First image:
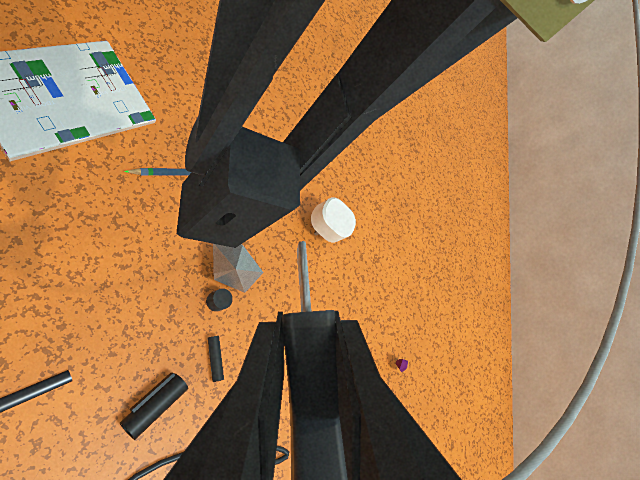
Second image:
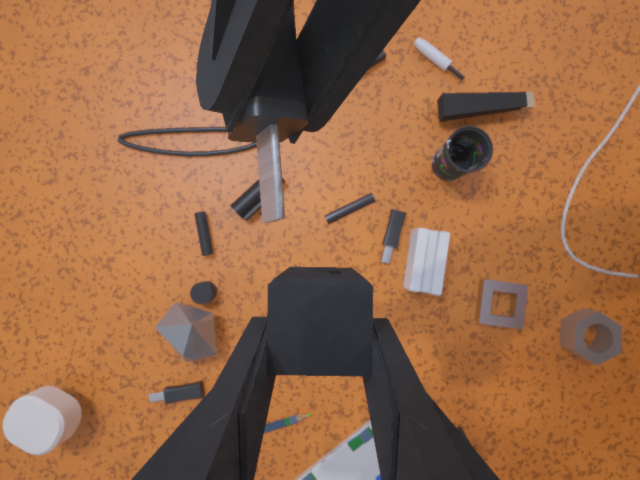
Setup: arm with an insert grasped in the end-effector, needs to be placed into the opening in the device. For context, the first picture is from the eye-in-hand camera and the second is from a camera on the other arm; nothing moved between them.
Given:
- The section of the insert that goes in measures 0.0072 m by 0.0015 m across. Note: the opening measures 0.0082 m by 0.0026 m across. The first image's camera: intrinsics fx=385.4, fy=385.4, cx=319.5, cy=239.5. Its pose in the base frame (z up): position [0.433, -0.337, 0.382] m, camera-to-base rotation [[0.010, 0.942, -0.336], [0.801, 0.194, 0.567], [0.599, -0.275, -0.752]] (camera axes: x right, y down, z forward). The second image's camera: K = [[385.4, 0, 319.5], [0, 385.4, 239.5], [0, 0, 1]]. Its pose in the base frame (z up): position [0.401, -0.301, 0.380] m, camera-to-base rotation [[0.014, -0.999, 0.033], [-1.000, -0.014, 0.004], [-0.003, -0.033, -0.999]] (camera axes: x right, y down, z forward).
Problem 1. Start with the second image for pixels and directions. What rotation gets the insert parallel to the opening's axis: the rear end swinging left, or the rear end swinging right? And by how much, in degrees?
Right, 5°
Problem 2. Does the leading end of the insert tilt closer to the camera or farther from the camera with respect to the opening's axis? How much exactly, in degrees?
Closer, 1°
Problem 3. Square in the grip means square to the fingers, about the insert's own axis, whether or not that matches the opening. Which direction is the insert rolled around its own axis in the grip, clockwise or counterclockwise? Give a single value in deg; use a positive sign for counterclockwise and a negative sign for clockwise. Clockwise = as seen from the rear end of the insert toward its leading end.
-5
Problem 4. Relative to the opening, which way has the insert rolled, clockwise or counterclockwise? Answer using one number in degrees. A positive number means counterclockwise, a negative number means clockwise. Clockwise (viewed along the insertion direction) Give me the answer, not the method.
30
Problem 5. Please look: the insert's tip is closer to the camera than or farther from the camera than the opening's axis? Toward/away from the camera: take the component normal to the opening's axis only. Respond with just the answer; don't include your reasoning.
Closer
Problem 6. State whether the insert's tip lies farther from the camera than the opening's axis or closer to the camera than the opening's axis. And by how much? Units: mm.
Closer, 15.8 mm
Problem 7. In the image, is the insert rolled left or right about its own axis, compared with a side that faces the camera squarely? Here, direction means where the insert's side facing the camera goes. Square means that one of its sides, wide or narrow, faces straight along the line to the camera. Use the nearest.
Right
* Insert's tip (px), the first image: [301, 245]
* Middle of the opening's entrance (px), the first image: [225, 219]
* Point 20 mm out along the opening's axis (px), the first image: [219, 302]
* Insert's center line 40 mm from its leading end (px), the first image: [317, 451]
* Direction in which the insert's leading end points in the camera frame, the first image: [-0.09, -0.95, 0.29]
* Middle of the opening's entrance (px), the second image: [335, 272]
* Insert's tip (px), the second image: [273, 220]
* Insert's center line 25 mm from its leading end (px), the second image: [262, 71]
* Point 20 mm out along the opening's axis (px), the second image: [336, 175]
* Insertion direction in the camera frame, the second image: [-0.01, 1.00, -0.01]
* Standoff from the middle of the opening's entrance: 9.5 mm
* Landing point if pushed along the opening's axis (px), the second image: [272, 278]
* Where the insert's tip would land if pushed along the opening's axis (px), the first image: [300, 206]
